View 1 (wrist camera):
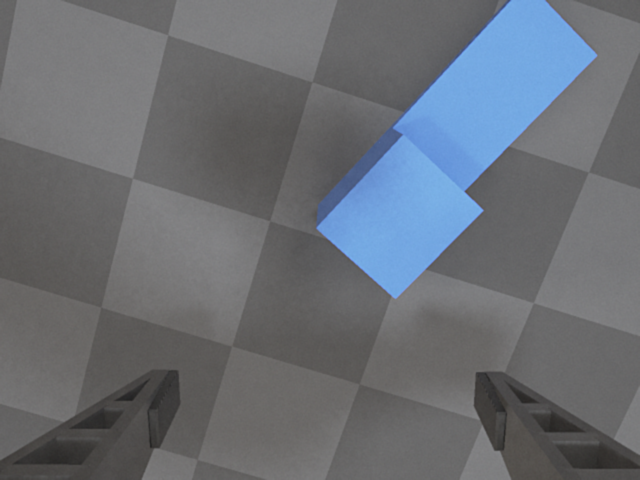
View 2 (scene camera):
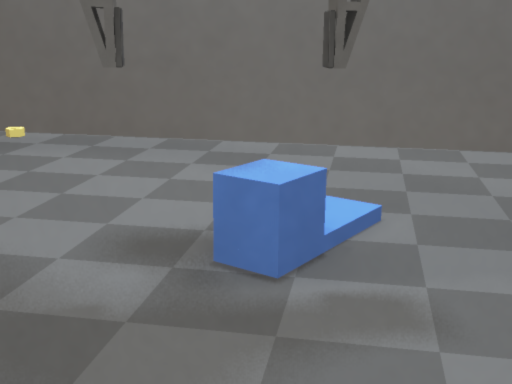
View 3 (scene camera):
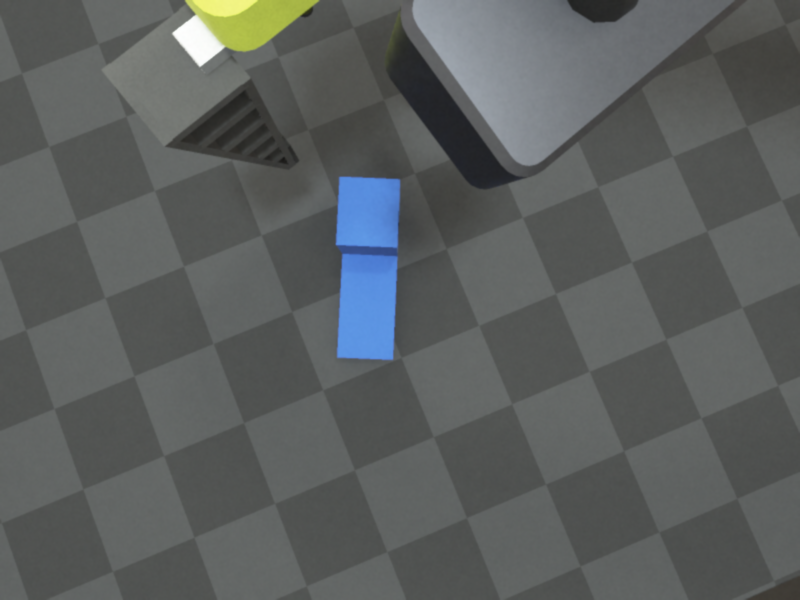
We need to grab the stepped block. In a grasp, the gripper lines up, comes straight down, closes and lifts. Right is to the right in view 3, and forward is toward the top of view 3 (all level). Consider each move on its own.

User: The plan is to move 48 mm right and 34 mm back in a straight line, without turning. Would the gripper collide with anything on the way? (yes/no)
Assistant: no

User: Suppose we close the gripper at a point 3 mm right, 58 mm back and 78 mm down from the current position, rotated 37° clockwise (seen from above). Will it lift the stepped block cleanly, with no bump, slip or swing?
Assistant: Yes.

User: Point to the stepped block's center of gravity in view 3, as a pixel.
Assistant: (369, 243)

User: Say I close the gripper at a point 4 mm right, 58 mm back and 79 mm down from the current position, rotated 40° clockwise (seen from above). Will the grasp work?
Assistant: Yes

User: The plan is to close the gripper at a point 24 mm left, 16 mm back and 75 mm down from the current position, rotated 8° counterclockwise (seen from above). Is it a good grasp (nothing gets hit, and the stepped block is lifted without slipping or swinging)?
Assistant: No.

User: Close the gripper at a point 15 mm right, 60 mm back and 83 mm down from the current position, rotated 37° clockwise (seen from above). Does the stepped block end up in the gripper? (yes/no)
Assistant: yes

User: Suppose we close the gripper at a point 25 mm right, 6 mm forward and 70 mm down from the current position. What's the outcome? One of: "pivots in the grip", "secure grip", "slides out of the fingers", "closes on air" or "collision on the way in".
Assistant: collision on the way in

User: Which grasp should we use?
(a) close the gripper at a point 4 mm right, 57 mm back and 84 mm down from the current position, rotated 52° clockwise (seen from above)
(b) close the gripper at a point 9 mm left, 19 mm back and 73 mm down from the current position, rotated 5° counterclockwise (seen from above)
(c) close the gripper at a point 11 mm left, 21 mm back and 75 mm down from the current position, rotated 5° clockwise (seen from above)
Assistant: (a)

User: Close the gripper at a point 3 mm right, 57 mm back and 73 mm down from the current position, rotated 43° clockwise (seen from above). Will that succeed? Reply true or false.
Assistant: true

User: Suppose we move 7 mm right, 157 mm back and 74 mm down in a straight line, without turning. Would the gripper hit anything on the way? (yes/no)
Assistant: no

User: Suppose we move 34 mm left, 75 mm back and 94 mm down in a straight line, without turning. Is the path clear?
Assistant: No

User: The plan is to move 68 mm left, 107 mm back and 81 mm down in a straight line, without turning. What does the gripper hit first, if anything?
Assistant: The stepped block

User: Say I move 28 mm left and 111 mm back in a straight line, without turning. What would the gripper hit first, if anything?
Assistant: Nothing

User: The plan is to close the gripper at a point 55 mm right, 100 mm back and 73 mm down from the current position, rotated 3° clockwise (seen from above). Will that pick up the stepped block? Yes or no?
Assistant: No
